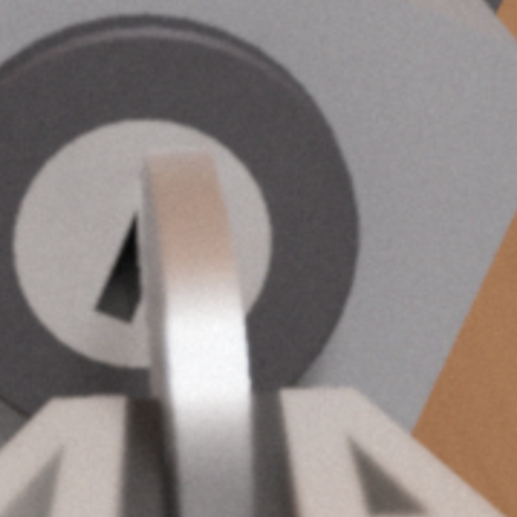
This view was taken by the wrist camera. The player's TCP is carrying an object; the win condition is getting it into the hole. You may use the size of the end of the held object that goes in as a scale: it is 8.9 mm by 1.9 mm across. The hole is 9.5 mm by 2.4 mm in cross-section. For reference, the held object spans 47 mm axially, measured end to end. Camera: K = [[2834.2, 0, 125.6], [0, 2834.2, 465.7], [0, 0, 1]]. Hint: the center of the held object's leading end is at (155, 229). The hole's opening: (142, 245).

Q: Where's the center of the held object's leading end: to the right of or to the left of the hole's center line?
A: Right

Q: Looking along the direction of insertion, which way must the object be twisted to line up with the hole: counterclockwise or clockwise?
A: clockwise

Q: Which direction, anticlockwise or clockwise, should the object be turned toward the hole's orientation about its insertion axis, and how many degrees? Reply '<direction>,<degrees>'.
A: clockwise,25.4

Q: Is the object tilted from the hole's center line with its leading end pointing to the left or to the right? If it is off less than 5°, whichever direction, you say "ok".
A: ok

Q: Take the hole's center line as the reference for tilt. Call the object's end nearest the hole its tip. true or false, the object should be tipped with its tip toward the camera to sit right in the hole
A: false

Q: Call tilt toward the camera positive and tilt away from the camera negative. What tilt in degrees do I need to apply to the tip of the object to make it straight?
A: -1.7°

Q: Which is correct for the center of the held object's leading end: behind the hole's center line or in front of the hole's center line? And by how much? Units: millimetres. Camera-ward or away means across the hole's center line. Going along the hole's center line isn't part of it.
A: In front, 3.1 mm

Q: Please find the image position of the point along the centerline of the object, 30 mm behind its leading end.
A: (192, 436)

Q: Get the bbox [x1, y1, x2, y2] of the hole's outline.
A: [92, 164, 193, 325]

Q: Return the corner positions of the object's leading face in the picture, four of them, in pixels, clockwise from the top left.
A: (137, 207), (171, 205), (173, 251), (139, 253)

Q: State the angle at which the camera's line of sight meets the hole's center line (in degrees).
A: 17.2°

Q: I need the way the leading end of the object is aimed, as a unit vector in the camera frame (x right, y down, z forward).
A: [-0.05, -0.39, 0.92]

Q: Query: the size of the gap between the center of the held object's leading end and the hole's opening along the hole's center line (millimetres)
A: 7.4 mm

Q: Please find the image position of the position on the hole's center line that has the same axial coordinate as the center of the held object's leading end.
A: (151, 284)

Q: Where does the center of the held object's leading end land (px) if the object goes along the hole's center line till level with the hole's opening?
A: (146, 192)

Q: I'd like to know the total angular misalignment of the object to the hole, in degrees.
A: 1.9°
